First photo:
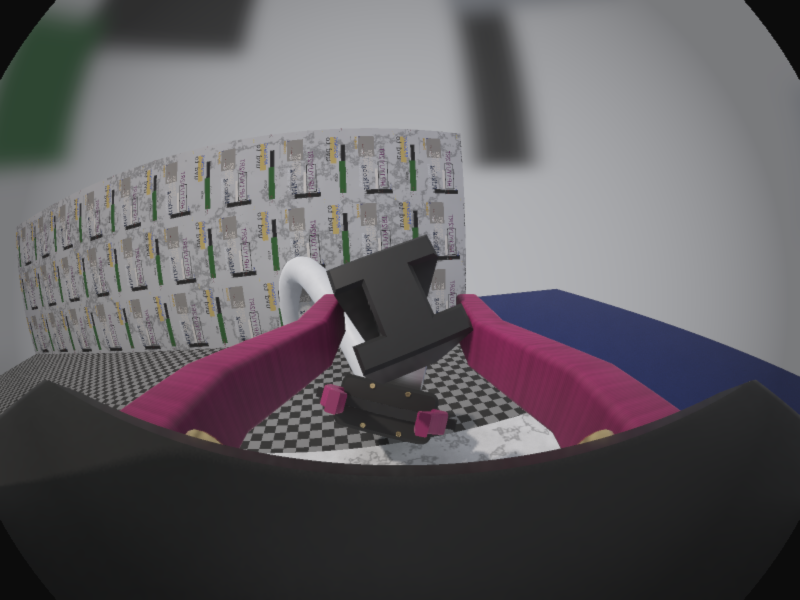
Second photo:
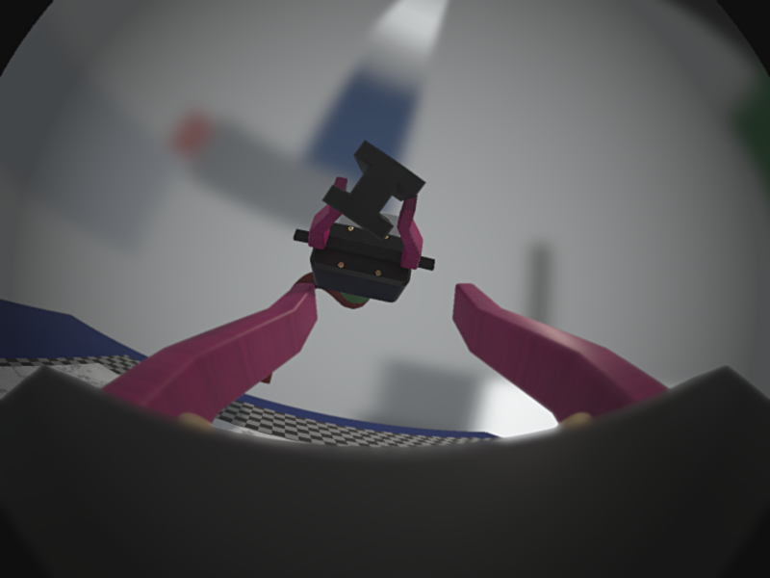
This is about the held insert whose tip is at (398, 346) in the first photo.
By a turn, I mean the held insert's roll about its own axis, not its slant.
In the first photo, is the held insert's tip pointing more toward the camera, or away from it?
away
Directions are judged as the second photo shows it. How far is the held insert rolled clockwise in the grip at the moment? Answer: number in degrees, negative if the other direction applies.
+22
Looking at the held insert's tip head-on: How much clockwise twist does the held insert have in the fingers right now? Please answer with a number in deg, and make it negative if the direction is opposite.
+22
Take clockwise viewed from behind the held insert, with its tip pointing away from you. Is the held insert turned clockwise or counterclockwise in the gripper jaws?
counterclockwise
